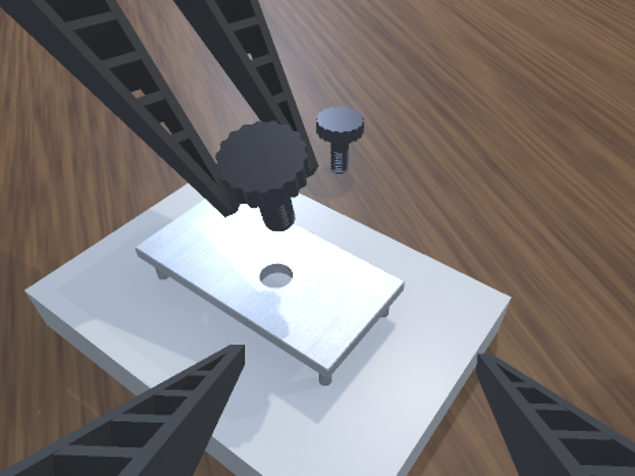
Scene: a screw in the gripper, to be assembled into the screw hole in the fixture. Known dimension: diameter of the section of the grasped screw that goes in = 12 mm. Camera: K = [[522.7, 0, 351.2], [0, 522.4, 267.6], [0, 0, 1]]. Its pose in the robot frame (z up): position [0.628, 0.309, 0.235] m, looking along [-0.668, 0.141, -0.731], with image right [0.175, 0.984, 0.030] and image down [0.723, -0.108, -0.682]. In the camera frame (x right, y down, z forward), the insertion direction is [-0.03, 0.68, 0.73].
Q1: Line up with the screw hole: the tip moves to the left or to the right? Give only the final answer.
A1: left
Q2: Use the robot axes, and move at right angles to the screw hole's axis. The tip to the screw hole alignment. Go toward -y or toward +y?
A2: -y
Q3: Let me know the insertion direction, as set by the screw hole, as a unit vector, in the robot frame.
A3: [0.00, 0.00, -1.00]
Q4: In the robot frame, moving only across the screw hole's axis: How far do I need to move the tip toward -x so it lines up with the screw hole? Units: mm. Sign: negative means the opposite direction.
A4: -2.1
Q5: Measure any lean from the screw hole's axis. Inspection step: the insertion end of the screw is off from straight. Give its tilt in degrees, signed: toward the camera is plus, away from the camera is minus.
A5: -14°
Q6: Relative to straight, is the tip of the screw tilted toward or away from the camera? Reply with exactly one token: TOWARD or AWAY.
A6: AWAY
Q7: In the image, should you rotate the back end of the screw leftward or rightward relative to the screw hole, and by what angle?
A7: Rightward, 6°
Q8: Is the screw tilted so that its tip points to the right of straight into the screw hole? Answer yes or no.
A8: yes
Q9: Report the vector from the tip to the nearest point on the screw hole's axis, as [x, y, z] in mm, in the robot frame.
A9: [2.1, -3.5, 0.0]
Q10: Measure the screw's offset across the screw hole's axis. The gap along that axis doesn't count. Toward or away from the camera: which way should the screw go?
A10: Toward the camera
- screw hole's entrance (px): x=276, y=275
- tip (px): x=279, y=219
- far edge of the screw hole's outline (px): x=275, y=263
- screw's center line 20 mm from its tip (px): x=270, y=186
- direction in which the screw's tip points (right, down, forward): [0.04, 0.47, 0.88]
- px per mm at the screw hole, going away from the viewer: 1.8
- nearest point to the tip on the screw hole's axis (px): x=270, y=223
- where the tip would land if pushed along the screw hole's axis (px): x=284, y=271
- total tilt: 16 degrees
